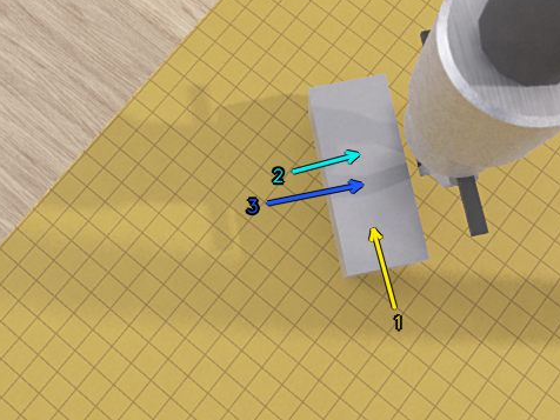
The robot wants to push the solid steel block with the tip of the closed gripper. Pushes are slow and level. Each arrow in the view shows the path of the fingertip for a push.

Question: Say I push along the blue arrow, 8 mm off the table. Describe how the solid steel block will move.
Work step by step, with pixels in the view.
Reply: The push goes from (268, 203) to (360, 184).
In the view, it goes mostly right.
The center of mass is at (363, 179). Projected to the push's height, it's at (360, 185).
The push's line passes through the center of mass.
Pushing right, through the center of mass, slides it with almost no turn.
Answer: It slides along with almost no turn.
